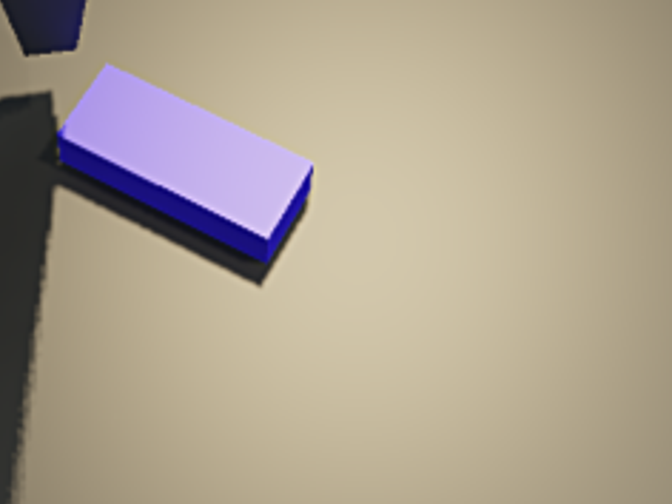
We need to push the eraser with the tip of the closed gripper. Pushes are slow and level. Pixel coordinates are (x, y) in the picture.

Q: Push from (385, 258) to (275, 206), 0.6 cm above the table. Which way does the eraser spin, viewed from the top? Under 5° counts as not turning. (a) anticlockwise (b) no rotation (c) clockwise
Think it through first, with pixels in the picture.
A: In the picture, it goes mostly left.
The center of mass is at (185, 161).
The push's line passes through the center of mass.
Pushing left, through the center of mass, slides it with almost no turn.
Answer: b
